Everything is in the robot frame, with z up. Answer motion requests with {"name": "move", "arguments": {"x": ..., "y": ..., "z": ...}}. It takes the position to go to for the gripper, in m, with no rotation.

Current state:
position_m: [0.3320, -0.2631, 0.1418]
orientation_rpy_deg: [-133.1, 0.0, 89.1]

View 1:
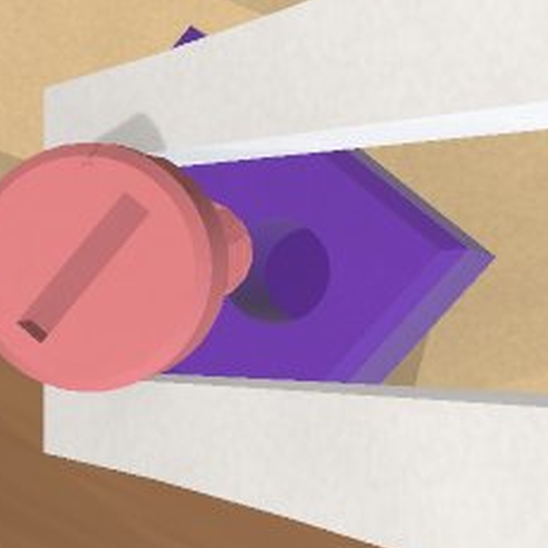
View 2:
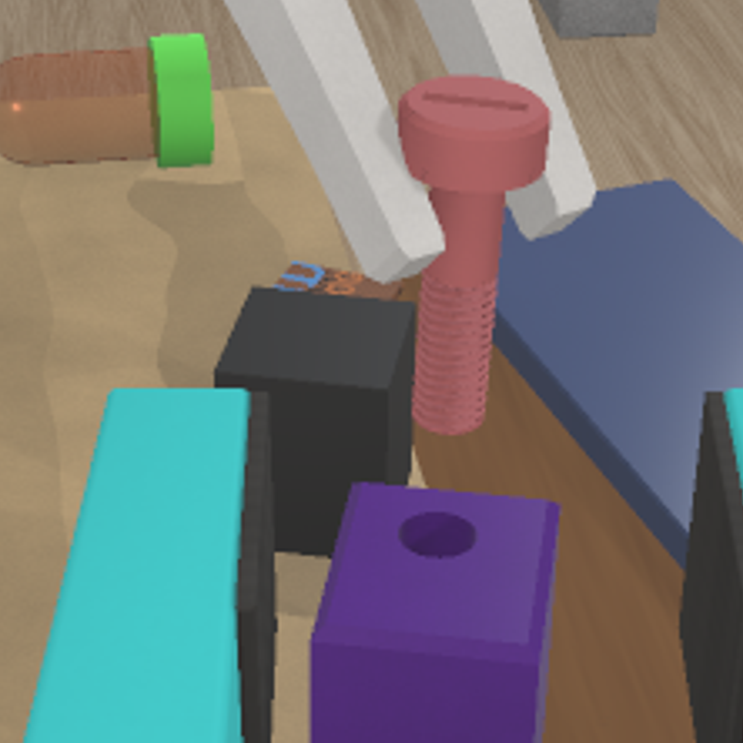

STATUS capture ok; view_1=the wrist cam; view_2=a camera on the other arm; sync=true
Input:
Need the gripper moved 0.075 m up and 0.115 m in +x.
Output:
{"name": "move", "arguments": {"x": 0.4470, "y": -0.2631, "z": 0.2168}}

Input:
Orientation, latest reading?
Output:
[-133.1, 0.0, 89.1]
